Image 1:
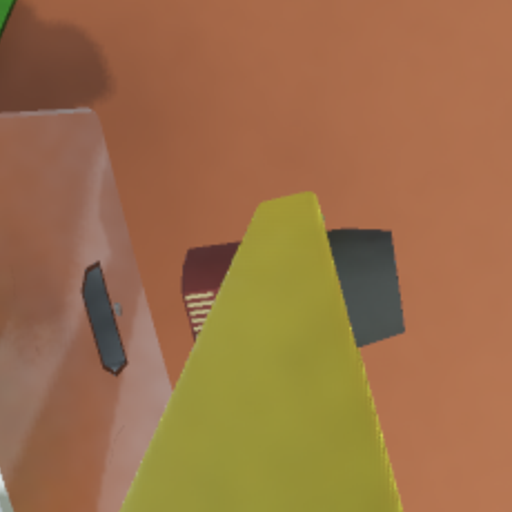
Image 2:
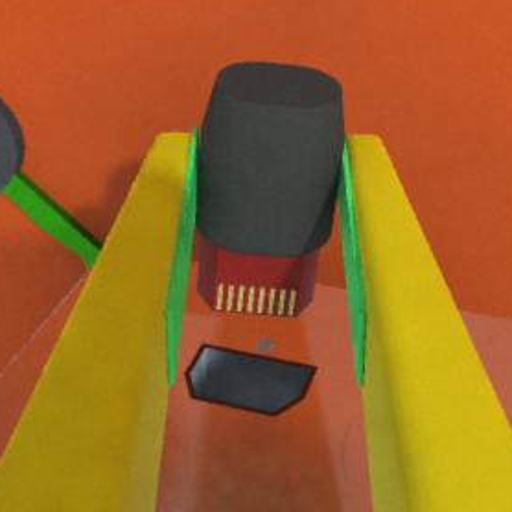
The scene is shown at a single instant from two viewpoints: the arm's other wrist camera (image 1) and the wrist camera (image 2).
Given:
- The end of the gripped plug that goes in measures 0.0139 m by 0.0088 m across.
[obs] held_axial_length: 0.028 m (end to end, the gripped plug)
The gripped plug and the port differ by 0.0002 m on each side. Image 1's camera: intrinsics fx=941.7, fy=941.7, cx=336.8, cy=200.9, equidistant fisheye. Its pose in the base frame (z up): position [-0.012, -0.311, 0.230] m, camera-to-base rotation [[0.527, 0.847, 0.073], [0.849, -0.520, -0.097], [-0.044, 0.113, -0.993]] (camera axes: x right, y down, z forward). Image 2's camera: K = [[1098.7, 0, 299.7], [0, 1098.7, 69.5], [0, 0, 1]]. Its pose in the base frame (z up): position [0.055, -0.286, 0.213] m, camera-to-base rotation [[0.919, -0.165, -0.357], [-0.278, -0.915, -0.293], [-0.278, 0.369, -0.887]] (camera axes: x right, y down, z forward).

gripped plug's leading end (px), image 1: (193, 308)
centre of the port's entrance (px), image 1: (103, 321)
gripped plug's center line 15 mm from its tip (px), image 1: (303, 294)
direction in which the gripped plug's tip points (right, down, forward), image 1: [-0.99, 0.14, 0.06]
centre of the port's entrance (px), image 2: (246, 380)
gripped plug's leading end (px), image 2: (254, 293)
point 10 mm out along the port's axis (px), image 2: (246, 313)
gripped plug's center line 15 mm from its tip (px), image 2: (267, 184)
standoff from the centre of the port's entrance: 13.1 mm
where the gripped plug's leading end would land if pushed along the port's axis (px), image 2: (253, 381)
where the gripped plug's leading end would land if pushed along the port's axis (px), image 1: (105, 327)
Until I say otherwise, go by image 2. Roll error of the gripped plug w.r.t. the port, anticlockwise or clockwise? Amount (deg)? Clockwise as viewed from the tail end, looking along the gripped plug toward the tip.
17° anticlockwise
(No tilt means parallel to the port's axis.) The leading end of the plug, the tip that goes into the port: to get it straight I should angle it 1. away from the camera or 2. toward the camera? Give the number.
2
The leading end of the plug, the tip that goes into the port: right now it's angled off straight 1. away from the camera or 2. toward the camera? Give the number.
1
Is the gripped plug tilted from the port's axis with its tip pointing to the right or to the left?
left
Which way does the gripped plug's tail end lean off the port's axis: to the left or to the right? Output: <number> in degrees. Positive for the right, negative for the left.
+5
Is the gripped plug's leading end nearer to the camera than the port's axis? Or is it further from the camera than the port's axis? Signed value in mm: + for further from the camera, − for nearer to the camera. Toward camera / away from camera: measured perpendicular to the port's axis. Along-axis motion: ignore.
-0.2
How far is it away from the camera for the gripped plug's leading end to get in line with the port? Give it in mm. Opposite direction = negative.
+0.2
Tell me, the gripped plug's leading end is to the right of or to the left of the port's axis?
right
